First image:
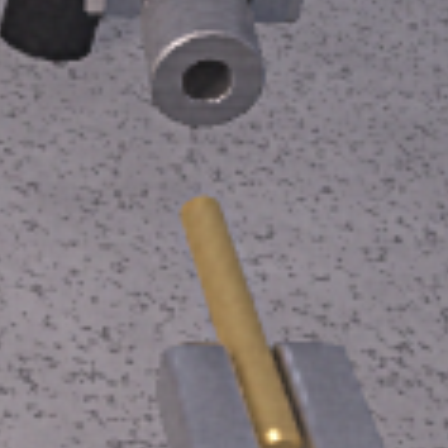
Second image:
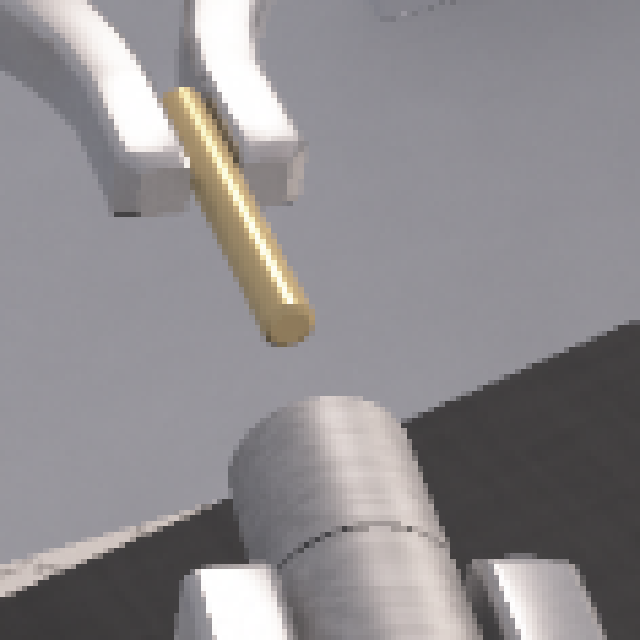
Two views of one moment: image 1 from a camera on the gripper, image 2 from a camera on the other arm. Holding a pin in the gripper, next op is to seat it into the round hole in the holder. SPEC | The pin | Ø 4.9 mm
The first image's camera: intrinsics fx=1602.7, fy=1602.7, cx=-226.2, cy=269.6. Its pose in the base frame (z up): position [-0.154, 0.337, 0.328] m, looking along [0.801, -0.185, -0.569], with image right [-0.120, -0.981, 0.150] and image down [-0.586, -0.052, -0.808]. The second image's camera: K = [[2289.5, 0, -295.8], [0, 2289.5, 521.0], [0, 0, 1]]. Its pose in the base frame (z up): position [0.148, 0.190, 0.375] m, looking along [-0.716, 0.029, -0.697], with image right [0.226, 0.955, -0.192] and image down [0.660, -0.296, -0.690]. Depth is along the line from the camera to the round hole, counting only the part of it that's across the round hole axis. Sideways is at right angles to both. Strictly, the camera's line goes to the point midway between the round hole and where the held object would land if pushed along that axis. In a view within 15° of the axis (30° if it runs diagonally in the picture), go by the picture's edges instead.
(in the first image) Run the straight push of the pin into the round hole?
Not yet. Tilt the pin's tail end 5° left and 2° to the near side, pivoting on its tip. Shift the pin 3.7 mm right and 2.5 mm to the near side. Then push it straight in.
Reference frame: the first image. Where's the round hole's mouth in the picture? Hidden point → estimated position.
(207, 81)
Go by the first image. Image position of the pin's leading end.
(199, 209)
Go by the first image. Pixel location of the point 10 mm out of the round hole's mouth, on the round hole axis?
(215, 124)
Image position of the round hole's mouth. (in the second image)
(317, 464)
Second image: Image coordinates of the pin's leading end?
(290, 329)
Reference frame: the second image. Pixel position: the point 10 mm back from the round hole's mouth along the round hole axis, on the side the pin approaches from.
(294, 390)
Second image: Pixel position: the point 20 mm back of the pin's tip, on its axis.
(231, 211)
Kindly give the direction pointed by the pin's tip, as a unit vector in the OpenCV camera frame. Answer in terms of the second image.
[0.10, 0.64, -0.76]
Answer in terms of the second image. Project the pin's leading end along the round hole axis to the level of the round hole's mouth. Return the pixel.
(346, 495)
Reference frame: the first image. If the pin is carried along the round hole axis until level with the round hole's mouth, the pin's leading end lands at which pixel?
(181, 102)
